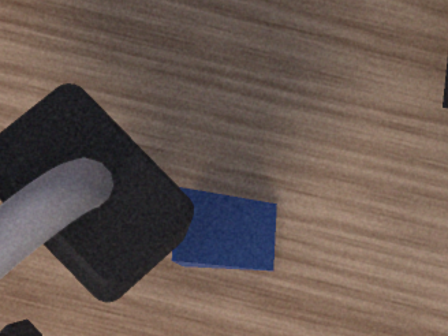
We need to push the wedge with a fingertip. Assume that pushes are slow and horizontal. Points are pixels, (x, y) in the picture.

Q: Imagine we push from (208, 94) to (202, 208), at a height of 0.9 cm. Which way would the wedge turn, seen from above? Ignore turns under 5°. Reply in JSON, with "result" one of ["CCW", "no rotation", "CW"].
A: {"result": "CCW"}

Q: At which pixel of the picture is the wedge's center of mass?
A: (214, 231)

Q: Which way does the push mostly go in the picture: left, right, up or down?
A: down
